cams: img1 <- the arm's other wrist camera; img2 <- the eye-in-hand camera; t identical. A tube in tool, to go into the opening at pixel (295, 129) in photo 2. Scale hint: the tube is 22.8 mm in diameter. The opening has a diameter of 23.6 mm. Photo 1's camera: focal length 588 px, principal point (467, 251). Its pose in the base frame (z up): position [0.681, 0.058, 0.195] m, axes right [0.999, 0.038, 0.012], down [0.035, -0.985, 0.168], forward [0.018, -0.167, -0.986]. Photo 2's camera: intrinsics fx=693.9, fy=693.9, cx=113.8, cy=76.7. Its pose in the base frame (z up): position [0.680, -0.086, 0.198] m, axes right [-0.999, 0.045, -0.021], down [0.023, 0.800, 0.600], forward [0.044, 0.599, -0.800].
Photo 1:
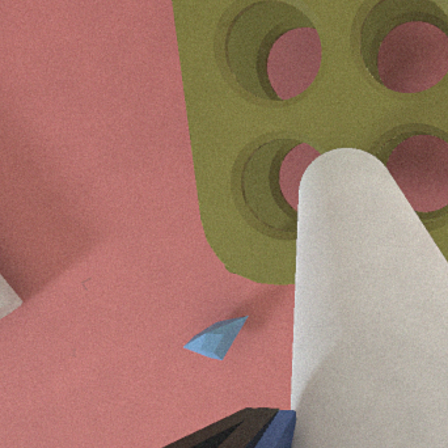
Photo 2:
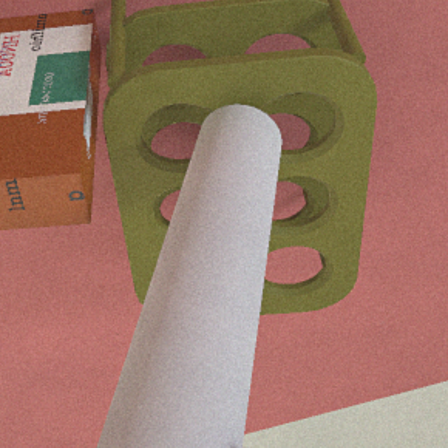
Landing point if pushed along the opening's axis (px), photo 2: (238, 127)
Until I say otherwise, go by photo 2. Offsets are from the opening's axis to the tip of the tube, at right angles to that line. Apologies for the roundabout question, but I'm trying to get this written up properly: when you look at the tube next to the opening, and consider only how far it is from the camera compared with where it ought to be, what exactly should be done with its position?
Move it farther from the camera
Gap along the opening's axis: 4.5 mm
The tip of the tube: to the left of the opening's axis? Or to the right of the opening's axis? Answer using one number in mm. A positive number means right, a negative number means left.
-15.6
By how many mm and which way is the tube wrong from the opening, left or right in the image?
15.6 mm left
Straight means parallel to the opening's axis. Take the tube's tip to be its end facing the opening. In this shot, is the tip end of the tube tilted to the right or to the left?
It's tilted to the right.
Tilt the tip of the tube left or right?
Left
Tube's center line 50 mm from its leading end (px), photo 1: (367, 265)
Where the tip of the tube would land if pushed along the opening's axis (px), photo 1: (350, 192)
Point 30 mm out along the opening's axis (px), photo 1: (241, 195)
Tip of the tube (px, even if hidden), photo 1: (347, 194)
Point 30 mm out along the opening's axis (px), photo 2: (318, 207)
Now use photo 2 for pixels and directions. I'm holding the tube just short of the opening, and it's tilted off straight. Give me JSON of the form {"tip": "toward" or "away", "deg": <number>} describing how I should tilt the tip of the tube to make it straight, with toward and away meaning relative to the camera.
{"tip": "toward", "deg": 13}
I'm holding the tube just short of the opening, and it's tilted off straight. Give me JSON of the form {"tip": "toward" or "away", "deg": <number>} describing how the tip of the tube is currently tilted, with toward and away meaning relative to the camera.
{"tip": "away", "deg": 13}
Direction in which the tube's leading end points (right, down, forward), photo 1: [-0.25, -0.33, 0.91]
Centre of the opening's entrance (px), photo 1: (285, 186)
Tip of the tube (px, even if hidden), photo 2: (240, 138)
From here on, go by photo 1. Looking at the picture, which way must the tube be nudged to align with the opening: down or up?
Up
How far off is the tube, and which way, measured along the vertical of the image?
1.7 mm toward the bottom
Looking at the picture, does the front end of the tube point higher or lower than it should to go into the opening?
higher
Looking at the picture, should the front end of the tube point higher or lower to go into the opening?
lower
